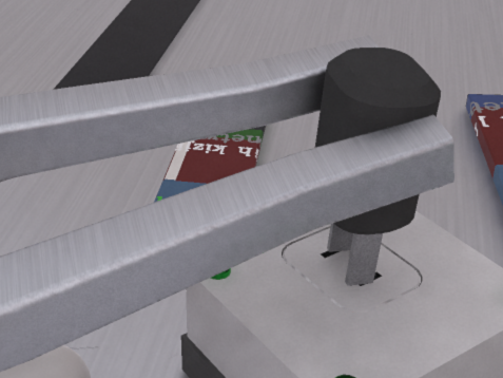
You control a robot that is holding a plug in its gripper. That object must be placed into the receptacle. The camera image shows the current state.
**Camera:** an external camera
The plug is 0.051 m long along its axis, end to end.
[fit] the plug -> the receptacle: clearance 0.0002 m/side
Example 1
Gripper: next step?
Tilt the plug's back end 4.1° left, pivoting on its bottom. Roll it 20.7° counterclockwise, as seen from its back end. Move the plug 1.2 mm away from the camera. Then push it straight in.
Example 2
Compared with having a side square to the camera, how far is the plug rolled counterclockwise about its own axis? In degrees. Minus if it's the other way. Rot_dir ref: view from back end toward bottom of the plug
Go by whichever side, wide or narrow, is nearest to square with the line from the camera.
26.2
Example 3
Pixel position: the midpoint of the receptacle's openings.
(350, 264)
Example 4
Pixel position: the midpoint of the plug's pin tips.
(349, 266)
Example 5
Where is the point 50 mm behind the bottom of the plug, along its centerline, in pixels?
(384, 71)
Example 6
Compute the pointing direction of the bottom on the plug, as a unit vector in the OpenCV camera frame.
[-0.09, 0.86, 0.51]
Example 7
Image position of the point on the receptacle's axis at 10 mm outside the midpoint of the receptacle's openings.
(353, 230)
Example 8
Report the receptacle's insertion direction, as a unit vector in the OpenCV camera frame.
[-0.01, 0.86, 0.51]
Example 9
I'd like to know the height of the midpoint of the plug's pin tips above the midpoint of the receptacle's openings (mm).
0.5 mm
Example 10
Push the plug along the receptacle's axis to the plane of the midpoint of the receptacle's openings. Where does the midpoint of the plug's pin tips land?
(349, 268)
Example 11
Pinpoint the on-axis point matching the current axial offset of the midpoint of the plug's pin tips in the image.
(350, 263)
